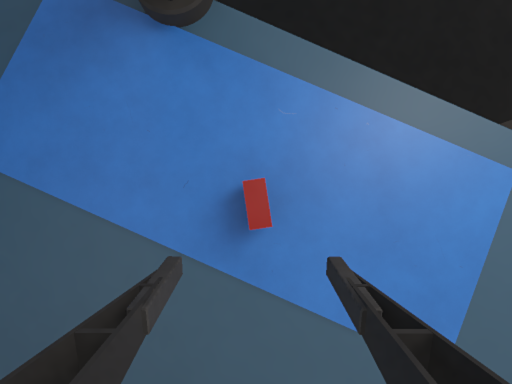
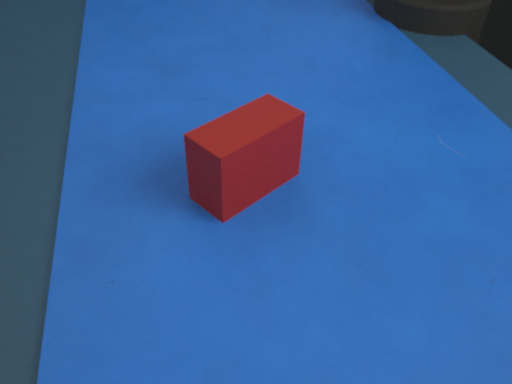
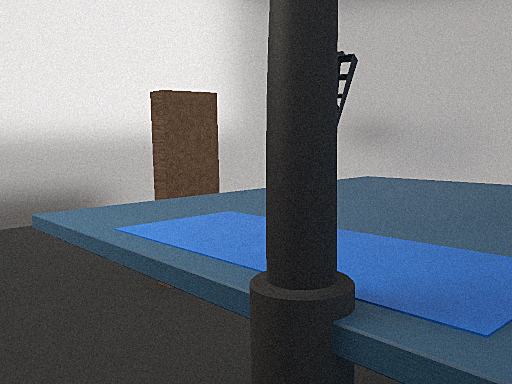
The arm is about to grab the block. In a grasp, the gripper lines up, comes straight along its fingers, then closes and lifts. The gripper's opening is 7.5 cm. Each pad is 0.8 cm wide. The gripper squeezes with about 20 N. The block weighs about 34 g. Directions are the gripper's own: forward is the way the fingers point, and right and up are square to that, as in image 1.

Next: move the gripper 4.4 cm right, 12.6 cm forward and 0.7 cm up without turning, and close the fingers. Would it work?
No

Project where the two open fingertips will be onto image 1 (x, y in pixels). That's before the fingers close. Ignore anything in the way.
(260, 200) and (333, 200)

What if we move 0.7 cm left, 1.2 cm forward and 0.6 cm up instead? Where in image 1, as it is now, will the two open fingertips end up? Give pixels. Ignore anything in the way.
(175, 245) and (309, 246)

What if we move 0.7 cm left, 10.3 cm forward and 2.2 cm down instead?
(207, 234) and (286, 235)
